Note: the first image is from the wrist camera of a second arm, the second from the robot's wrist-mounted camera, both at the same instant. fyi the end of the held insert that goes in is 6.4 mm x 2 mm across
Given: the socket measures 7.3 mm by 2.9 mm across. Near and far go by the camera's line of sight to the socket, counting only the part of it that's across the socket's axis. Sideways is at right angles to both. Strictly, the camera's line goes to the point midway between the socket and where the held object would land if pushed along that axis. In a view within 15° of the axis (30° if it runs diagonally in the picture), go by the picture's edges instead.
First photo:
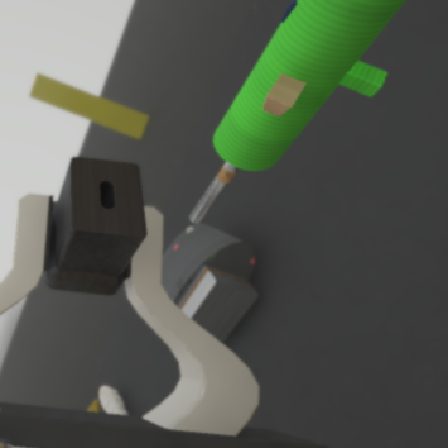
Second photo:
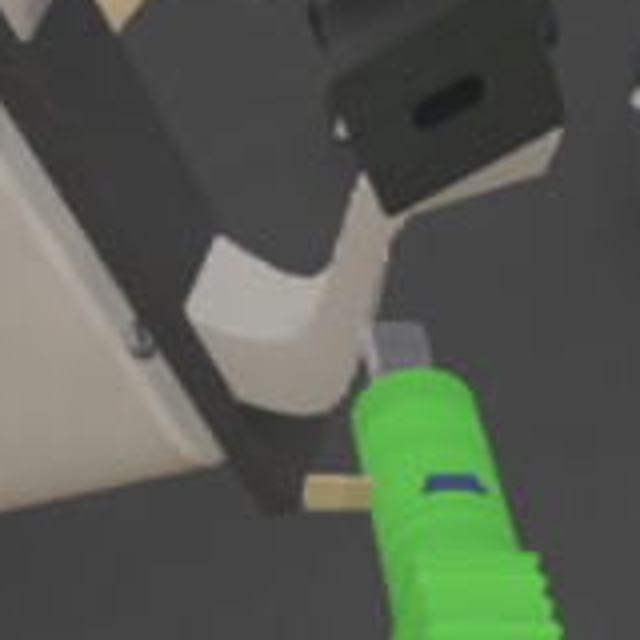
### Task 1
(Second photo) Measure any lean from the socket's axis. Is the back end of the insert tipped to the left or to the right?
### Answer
right

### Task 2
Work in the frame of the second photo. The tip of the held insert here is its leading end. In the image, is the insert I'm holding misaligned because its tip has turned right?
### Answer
No

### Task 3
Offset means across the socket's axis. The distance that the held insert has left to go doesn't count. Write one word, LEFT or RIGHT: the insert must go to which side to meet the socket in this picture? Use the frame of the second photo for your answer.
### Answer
RIGHT

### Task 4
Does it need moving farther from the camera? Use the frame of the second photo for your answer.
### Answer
No.

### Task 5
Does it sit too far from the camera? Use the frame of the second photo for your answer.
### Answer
Yes.

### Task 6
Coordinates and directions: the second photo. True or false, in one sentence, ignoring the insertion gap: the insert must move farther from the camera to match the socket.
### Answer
False, it must not move farther from the camera.

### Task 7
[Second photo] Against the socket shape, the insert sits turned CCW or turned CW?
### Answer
CW

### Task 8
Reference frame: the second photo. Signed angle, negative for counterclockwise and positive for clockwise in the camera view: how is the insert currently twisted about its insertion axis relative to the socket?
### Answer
33°
